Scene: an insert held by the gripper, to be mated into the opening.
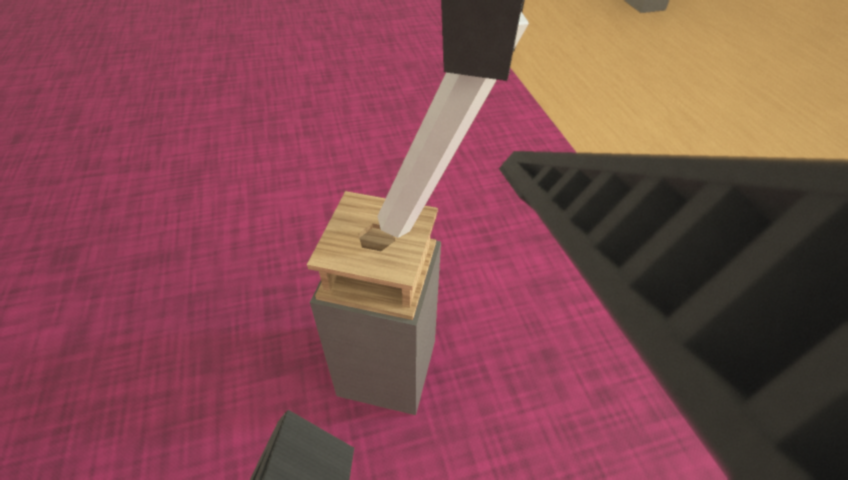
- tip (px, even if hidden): (393, 224)
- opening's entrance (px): (376, 237)
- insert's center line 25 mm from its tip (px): (417, 178)
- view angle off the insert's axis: 45.6°
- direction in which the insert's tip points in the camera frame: [-0.39, 0.62, 0.69]
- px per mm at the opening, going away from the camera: 1.9
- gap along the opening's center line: 9 mm
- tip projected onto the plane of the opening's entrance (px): (394, 240)
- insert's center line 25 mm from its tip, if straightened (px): (390, 173)
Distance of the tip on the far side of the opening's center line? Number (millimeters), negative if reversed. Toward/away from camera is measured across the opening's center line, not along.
-2
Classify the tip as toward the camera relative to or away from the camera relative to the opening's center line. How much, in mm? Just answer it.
2 mm toward
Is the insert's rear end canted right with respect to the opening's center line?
yes
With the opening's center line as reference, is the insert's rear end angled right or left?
right
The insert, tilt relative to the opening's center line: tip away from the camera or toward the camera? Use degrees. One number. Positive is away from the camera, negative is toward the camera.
2.7
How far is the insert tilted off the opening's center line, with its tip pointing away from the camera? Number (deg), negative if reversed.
2.7
